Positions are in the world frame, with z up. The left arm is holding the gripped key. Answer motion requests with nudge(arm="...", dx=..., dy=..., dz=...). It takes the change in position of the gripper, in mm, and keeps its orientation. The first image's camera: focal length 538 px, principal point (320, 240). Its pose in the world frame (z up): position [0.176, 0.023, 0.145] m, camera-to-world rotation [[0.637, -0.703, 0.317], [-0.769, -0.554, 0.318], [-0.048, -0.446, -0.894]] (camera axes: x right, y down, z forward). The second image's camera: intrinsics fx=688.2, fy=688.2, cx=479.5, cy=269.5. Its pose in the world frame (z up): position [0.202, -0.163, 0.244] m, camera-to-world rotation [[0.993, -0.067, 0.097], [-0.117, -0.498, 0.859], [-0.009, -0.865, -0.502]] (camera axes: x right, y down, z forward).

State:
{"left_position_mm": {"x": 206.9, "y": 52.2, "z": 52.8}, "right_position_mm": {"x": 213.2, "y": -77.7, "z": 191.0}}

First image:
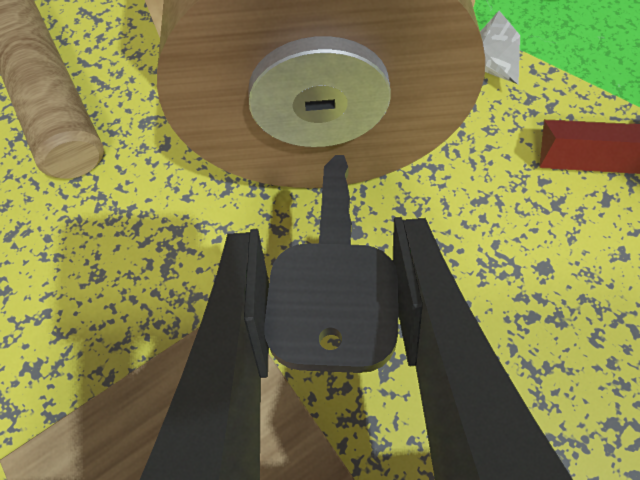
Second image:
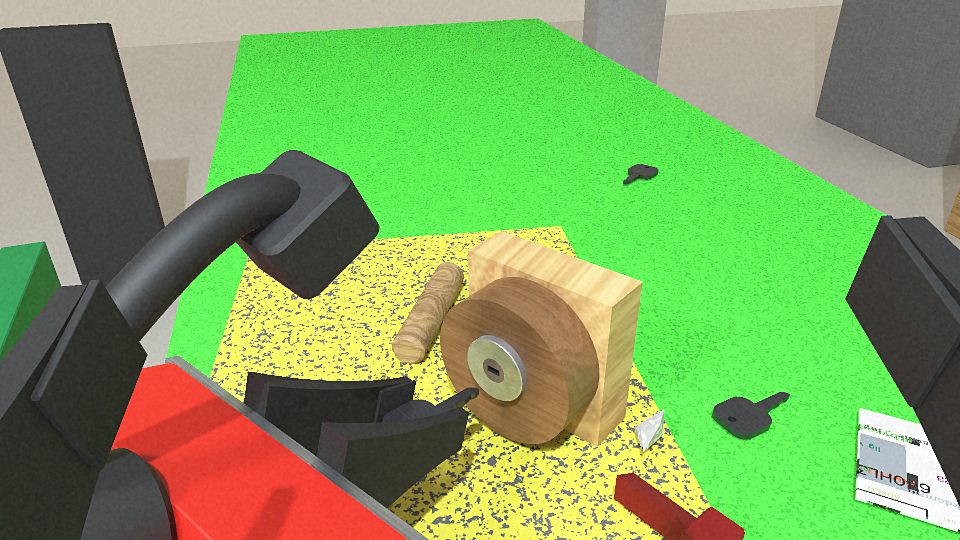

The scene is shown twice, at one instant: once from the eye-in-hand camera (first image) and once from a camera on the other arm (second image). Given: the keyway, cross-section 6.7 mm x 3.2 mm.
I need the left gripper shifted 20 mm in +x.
nudge(arm="left", dx=20.0, dy=0.0, dz=0.0)
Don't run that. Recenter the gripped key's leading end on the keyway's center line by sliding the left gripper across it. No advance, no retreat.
nudge(arm="left", dx=-2.2, dy=2.3, dz=0.2)
